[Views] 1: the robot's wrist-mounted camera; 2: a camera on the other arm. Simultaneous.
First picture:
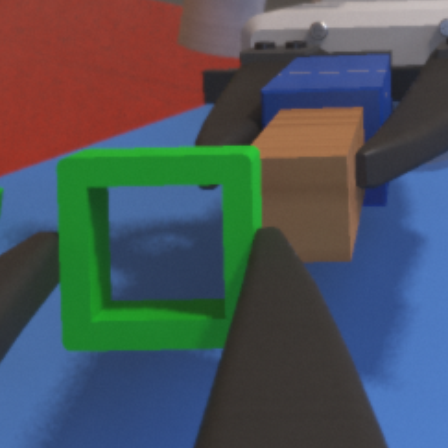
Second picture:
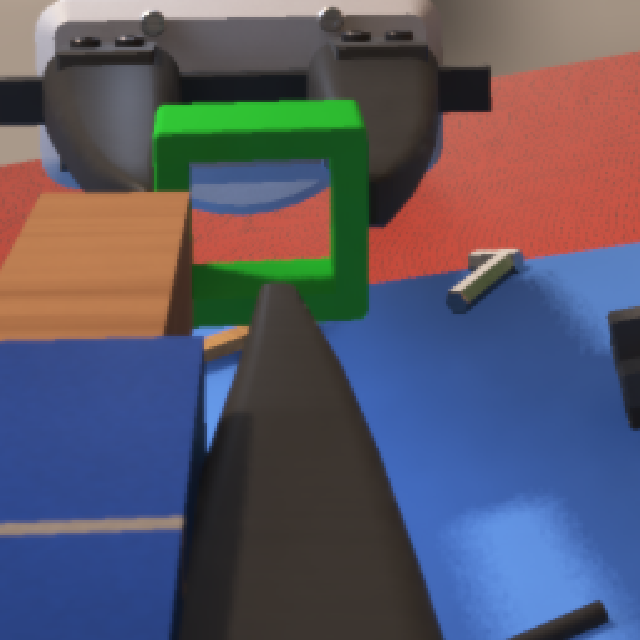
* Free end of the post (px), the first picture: (295, 210)
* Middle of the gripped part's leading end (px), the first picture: (172, 237)
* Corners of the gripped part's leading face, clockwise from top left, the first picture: (79, 148), (260, 145), (264, 325), (84, 328)
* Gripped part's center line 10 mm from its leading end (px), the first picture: (157, 252)
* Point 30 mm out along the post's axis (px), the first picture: (267, 269)
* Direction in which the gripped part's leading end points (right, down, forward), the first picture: [0.02, -0.03, 1.00]
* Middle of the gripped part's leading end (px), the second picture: (263, 229)
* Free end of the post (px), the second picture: (118, 262)
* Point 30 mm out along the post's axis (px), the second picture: (141, 184)
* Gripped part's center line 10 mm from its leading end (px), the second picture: (260, 199)
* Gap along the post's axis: 12 mm
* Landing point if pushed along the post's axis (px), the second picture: (262, 263)
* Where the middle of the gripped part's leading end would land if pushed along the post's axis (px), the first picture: (190, 216)
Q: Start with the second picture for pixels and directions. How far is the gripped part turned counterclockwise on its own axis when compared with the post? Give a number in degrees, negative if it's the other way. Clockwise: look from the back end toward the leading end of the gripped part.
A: -1
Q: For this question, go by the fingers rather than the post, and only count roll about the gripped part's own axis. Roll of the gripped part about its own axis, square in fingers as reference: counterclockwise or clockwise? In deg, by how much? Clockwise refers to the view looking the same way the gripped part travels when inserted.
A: 0 degrees
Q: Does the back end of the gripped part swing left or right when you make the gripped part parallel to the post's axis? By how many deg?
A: Right, 3 degrees
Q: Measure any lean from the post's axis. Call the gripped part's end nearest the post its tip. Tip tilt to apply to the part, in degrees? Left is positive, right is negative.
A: +3°
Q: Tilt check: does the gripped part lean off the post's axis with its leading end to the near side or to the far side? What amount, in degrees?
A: Far side, 4 degrees
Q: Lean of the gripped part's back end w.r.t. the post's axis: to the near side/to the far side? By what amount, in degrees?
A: Near side, 4 degrees
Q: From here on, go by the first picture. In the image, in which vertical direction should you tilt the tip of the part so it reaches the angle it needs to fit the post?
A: Up
